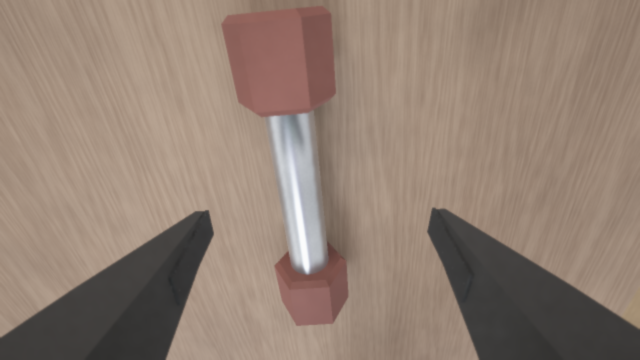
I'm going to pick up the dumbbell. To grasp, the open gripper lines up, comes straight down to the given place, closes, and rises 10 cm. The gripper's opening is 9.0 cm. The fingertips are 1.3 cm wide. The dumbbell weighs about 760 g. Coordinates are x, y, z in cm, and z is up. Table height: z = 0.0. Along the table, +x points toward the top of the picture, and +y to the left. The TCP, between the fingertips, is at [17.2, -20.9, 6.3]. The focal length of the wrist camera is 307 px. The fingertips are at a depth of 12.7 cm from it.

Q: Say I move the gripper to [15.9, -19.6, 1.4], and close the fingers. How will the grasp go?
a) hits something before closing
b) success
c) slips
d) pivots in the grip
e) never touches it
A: b

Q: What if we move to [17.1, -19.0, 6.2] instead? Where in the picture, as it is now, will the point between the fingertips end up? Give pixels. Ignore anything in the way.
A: [276, 221]

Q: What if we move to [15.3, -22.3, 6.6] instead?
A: [353, 259]

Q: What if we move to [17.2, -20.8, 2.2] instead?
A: [317, 174]

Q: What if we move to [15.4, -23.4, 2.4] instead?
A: [366, 203]

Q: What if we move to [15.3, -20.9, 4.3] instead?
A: [320, 226]

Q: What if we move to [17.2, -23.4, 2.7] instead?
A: [370, 178]

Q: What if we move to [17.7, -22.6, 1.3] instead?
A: [351, 158]
